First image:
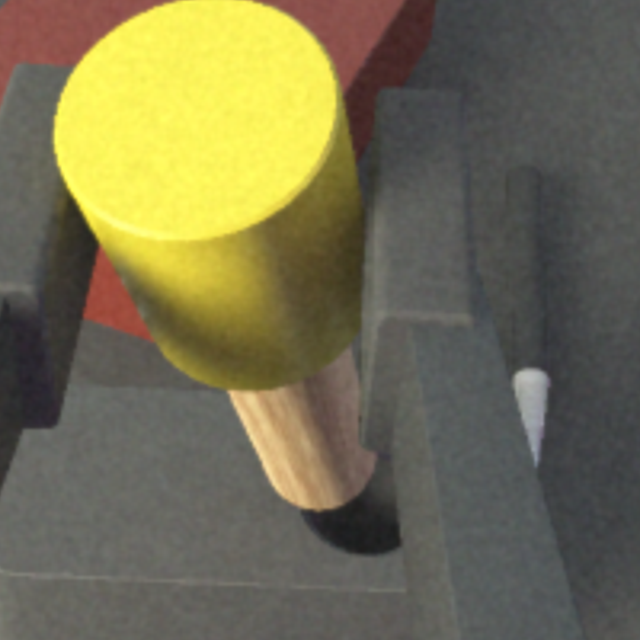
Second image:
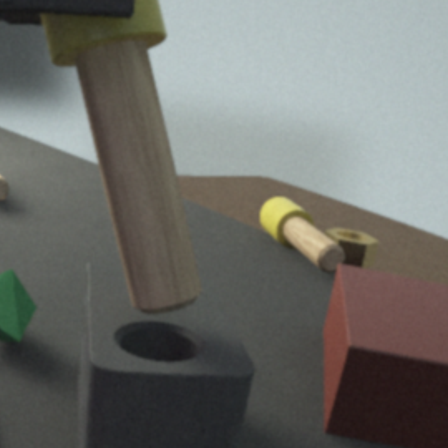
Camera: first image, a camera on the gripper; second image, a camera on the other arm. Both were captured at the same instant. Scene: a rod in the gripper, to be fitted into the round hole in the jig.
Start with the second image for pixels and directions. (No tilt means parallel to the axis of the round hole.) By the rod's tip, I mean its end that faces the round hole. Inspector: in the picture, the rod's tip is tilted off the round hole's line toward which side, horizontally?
Right

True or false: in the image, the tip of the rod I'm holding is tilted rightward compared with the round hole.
True

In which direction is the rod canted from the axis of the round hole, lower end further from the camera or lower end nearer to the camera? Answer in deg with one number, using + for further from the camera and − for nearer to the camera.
-7

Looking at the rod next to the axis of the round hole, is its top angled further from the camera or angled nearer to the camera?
Further

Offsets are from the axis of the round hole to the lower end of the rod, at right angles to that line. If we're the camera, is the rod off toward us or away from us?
away from us
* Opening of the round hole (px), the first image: (366, 497)
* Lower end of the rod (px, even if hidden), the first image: (321, 459)
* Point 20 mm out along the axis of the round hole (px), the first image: (376, 416)
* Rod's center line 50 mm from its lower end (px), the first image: (273, 324)
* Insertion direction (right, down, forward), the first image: [-0.04, 0.77, 0.64]
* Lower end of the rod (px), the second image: (169, 304)
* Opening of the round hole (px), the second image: (159, 340)
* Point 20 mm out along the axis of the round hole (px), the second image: (169, 258)
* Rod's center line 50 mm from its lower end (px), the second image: (121, 99)
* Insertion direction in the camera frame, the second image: [-0.11, 0.94, 0.33]
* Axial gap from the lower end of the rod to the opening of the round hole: 6 mm
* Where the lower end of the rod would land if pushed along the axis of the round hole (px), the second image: (166, 327)
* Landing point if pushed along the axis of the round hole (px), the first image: (319, 482)
